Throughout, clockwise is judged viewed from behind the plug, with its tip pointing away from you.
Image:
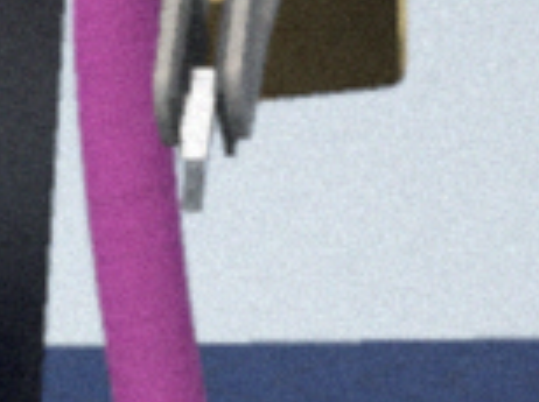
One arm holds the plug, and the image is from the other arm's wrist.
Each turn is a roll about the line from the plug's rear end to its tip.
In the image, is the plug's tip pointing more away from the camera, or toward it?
toward
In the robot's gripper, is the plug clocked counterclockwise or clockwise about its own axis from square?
counterclockwise
